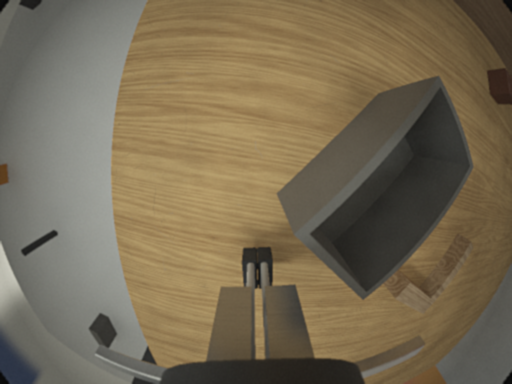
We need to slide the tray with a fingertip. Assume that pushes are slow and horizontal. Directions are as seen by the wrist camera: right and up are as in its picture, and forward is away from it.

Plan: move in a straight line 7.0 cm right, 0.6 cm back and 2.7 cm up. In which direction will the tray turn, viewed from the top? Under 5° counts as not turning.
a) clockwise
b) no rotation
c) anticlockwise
c
